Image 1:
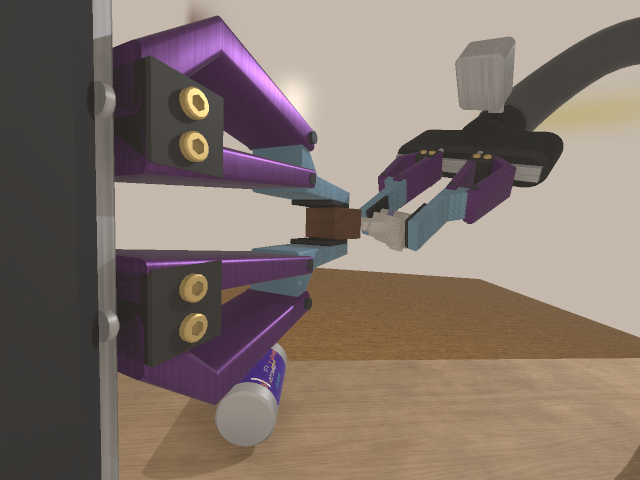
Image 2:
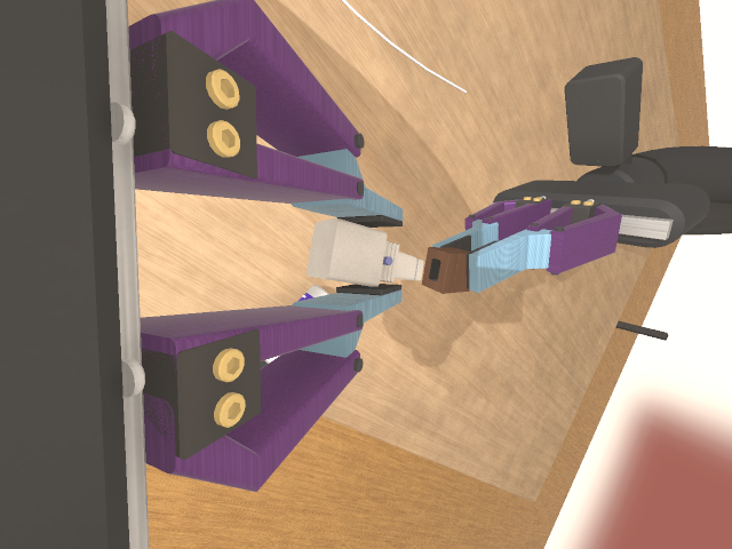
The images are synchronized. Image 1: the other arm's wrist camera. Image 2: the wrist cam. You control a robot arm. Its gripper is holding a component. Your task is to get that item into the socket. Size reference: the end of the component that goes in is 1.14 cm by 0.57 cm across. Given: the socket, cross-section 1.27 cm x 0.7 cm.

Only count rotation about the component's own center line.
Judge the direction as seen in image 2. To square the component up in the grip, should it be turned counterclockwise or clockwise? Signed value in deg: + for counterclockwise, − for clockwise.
0
